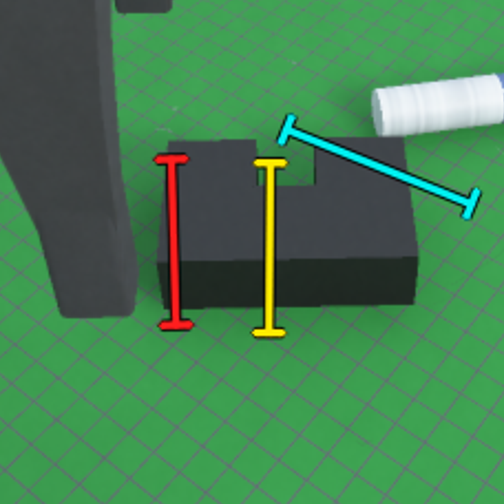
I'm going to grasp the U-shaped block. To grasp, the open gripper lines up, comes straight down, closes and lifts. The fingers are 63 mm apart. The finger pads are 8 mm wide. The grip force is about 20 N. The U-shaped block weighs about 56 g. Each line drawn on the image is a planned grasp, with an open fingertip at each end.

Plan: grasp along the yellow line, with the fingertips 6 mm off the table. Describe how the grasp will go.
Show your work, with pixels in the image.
Open fingertips: (269, 332) and (270, 163)
Way in: clear.
The fingers overlap it by 16 mm from their tips.
Width at the pads: 45 mm
Once gripped, the pads press on it head-on.
Weight: about 56 g
Center of mass: (287, 224), 7 mm horizontally from the middle of where it's gripped
The pads can hold that.
Answer: It's held firmly, and lifts cleanly.
